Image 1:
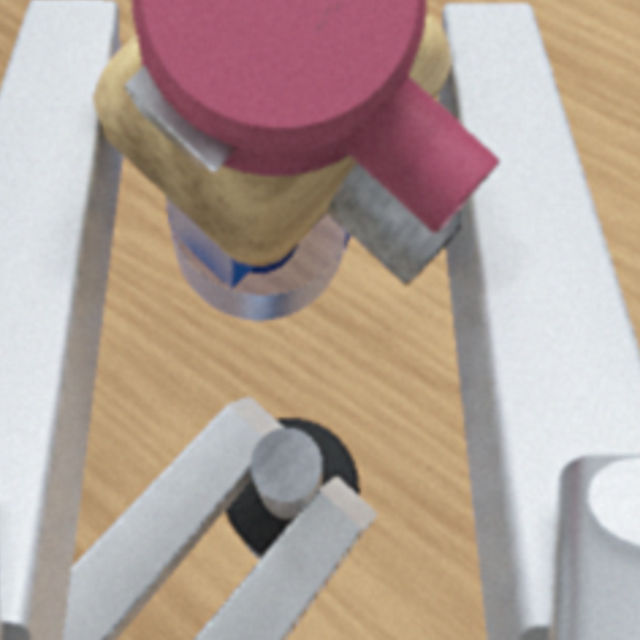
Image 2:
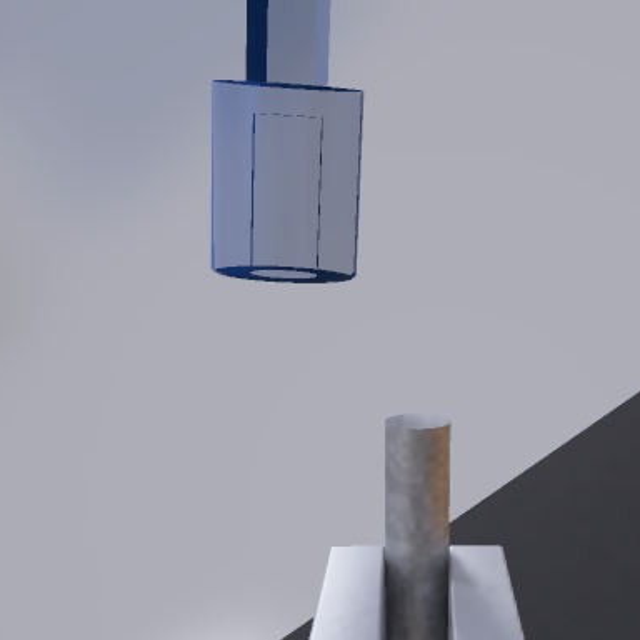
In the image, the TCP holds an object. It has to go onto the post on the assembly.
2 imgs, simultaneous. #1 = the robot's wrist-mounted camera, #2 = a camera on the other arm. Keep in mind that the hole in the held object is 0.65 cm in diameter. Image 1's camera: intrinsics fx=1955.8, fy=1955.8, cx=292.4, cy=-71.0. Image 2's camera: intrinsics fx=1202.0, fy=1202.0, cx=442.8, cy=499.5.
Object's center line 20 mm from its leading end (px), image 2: (289, 54)
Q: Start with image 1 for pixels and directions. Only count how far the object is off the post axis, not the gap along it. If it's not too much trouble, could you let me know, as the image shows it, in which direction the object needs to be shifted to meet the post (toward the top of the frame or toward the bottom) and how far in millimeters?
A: Toward the bottom of the frame, 17.2 mm
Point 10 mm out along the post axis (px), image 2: (418, 310)
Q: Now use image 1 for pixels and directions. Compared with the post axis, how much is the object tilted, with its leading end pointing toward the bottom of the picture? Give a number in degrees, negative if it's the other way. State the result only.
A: -2
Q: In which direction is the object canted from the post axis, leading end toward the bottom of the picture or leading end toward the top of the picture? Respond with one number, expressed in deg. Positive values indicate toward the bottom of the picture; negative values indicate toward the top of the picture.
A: -2
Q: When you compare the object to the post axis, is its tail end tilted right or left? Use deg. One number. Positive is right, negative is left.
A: 2
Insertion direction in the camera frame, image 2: [-0.01, 0.96, 0.29]
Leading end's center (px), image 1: (259, 234)
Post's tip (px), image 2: (417, 421)
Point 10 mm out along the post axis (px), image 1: (284, 455)
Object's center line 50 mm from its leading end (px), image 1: (270, 101)
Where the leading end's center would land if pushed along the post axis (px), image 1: (263, 259)
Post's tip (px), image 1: (286, 464)
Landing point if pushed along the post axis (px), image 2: (287, 394)
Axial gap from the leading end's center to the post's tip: 11.8 mm
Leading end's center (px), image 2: (284, 274)
